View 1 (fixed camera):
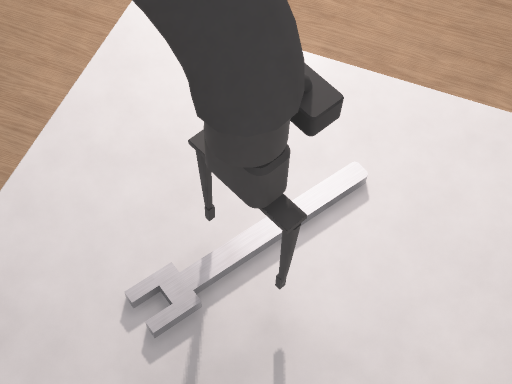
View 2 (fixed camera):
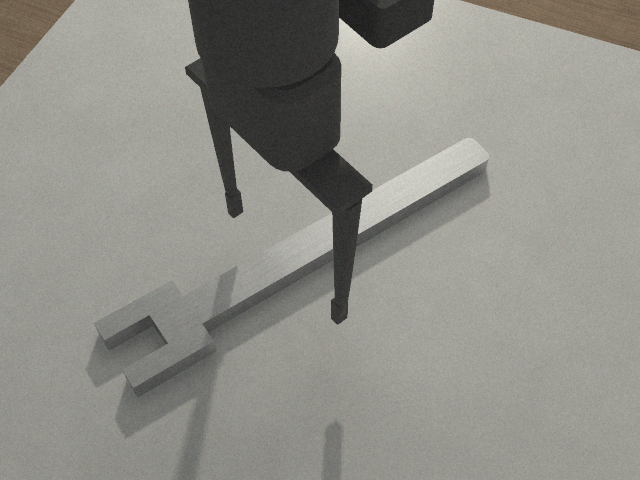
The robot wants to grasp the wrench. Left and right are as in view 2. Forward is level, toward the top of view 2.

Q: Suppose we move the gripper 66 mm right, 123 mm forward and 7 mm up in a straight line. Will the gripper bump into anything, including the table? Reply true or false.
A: false
